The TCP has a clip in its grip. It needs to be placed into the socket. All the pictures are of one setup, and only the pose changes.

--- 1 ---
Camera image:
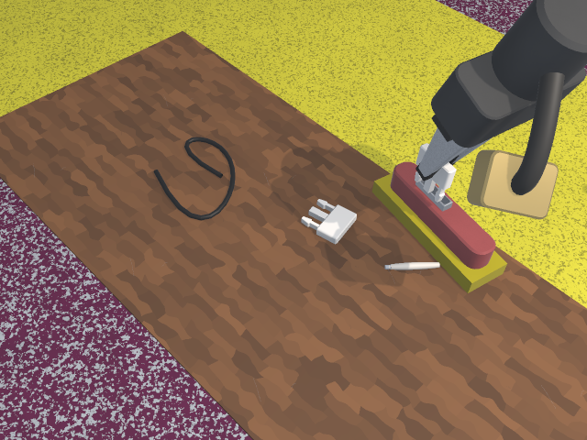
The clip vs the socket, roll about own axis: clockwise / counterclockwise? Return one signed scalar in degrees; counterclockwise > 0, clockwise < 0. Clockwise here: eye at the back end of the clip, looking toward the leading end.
1
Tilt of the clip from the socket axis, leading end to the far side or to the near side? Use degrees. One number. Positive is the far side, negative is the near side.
-1
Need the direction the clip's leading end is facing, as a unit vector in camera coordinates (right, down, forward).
[-0.07, 0.65, 0.75]

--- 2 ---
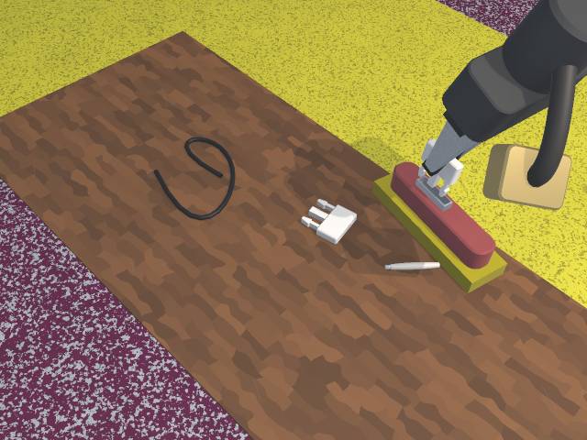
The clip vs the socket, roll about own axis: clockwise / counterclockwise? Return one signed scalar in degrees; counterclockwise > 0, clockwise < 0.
4
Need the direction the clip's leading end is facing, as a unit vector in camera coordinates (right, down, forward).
[-0.14, 0.63, 0.77]

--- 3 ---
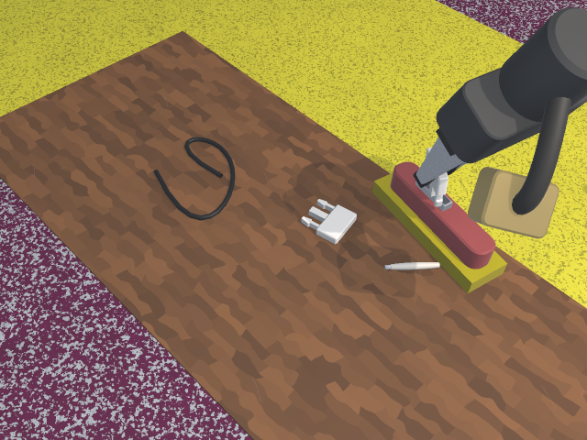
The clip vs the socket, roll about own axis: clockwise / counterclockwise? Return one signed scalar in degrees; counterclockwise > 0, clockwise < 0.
-24
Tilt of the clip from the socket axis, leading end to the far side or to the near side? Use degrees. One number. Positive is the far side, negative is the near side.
4
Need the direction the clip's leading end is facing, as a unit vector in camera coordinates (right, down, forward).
[0.08, 0.63, 0.77]
